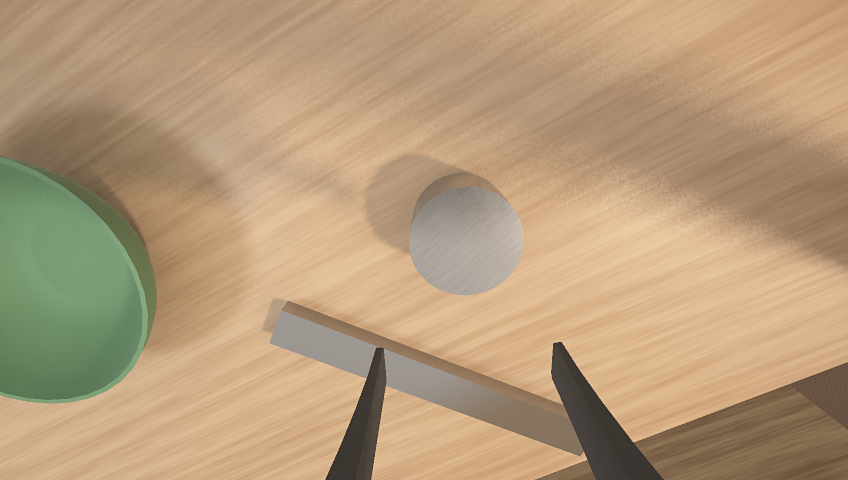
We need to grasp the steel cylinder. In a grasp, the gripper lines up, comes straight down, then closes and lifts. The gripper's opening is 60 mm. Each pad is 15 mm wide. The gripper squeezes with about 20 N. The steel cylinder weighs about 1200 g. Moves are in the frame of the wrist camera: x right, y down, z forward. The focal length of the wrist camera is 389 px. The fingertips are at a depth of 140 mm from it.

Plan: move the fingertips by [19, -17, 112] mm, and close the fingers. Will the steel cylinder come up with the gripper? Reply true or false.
false
